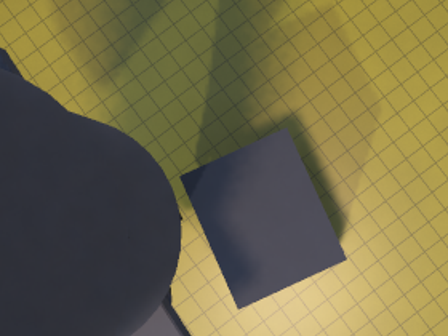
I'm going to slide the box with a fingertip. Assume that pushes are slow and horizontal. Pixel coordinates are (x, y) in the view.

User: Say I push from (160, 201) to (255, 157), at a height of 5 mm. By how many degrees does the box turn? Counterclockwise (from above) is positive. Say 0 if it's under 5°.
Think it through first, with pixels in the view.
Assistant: In the view, it goes mostly right.
The center of mass is at (267, 214). Projected to the push's height, it's at (271, 213).
The push's line passes above the center of mass.
Pushing right, above the center of mass, turns it clockwise.
Answer: -38
